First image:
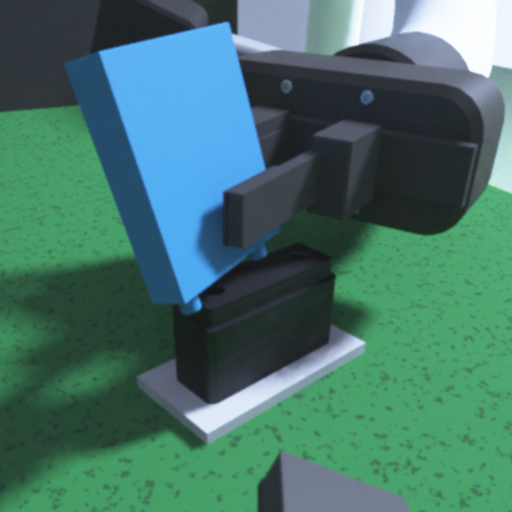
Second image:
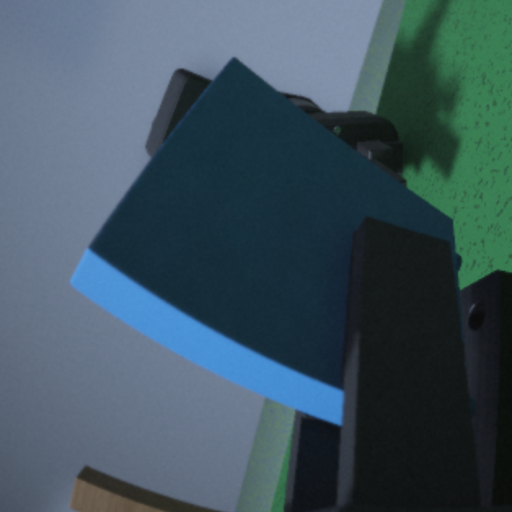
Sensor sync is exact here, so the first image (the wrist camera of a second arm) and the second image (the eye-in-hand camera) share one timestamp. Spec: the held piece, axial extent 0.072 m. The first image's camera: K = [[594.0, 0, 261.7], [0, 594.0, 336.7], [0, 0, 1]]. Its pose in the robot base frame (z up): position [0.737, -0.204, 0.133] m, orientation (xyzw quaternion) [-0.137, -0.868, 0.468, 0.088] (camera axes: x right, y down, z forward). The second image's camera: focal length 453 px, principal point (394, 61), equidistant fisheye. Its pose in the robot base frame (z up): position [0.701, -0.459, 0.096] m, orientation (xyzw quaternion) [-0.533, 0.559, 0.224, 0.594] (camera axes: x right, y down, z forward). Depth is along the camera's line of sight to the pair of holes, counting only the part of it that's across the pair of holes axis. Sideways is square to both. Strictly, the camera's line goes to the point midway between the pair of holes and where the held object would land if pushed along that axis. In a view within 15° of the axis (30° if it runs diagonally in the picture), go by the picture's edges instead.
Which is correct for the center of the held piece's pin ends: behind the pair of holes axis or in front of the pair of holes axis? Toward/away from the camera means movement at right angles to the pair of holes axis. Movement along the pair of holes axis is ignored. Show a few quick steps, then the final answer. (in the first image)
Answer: The first image: leading end at (227, 282), pair of holes at (258, 272)
The second image: leading end at (459, 331), pair of holes at (472, 400)
Let g be the gap along the axis, d the offset away from the first image's camera, and s the offset to the right in the first image
s ≈ -10.4 mm
In the first image it looks -3.4 mm out along the axis: 0.89 g + 0.45 d + 0.01 s = -3.4
In the second image it looks 4.7 mm out along the axis: 0.84 g - 0.45 d + 0.3 s = 4.7
Solving: g = 2.6 mm, d = -12.5 mm
Answer: in front
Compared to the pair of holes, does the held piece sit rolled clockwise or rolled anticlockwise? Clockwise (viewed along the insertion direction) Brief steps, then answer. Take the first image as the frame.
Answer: Across its leading end, its midline runs from (220, 282) to (235, 282)
Matched to the pair of holes, that would run from (221, 281) to (233, 283)
So it's rolled about 16° anticlockwise
Answer: anticlockwise
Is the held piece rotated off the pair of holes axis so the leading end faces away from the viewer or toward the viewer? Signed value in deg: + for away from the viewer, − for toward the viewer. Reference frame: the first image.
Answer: -7
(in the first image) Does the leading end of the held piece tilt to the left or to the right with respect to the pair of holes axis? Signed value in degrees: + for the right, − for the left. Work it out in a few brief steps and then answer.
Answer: Leading end at (227, 282)
50 mm back along its center line: (179, 123)
If it were straight, that would be at (226, 121)
The difference has a component of 48.3 px to the left
At about 3.57 px/mm, that's 48.3 / 3.57 = 13.5 mm
Its back end leans asin(13.5 / 50) = 16° that way, so its leading end points to the right
Answer: 16
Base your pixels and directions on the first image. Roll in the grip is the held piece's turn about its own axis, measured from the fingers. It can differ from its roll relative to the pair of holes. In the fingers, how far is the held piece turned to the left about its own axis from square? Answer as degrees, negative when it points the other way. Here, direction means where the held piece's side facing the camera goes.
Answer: 0
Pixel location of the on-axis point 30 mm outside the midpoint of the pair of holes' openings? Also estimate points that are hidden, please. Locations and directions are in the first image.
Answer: (261, 187)
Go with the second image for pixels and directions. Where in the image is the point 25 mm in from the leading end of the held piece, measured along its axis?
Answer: (372, 287)
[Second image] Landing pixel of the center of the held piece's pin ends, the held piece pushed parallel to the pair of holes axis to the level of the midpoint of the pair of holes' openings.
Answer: (469, 333)
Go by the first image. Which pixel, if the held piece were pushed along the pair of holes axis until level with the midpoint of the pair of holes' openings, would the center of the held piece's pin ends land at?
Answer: (227, 289)
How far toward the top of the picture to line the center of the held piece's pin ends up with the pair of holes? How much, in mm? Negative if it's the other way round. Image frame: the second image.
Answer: -15.1
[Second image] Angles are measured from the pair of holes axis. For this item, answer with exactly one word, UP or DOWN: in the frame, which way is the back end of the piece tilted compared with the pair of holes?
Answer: UP
